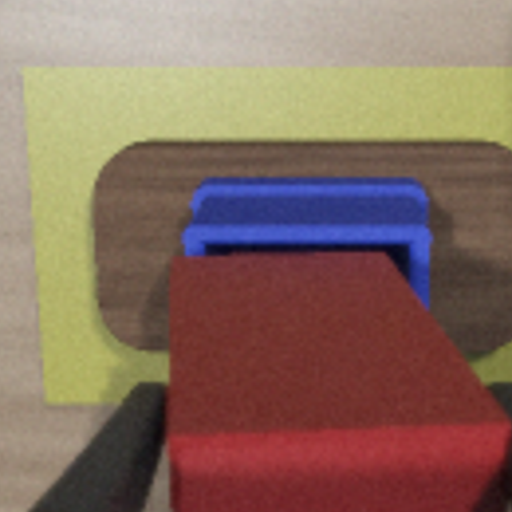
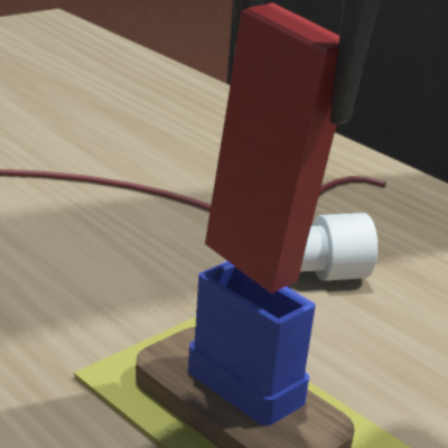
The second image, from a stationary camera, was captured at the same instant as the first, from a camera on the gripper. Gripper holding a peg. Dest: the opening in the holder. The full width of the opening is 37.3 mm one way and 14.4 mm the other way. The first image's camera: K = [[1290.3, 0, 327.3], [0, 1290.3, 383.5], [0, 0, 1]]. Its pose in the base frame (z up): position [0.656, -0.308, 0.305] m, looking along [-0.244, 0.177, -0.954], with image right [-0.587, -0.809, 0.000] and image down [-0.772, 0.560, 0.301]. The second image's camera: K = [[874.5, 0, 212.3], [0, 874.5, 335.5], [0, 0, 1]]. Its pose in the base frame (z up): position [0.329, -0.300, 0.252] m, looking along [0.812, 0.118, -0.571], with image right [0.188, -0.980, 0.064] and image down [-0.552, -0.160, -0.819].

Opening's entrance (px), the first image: (307, 284)
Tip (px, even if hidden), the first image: (278, 292)
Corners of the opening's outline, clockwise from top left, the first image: (203, 245), (410, 245), (409, 323), (205, 323)
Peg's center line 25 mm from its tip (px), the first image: (290, 329)
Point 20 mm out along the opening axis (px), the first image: (305, 312)
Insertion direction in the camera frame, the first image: [0.00, -0.30, 0.95]
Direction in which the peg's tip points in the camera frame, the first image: [-0.11, -0.30, 0.95]
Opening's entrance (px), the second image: (256, 289)
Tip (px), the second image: (249, 264)
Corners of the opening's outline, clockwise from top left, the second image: (209, 274), (235, 263), (304, 303), (278, 316)
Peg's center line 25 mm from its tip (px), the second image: (261, 208)
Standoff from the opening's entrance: 8 mm
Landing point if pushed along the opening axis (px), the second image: (248, 283)
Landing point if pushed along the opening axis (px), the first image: (279, 281)

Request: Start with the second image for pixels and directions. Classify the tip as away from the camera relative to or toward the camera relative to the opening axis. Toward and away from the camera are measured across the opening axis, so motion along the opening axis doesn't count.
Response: Away

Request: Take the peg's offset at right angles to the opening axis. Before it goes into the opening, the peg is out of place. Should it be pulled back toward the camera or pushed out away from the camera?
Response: Pulled back

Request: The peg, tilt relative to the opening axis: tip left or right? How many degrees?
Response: 5° left

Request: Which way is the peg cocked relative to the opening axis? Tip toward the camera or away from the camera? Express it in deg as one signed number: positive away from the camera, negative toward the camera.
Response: 4

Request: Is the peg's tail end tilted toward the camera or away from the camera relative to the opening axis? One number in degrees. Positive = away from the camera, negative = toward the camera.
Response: -4
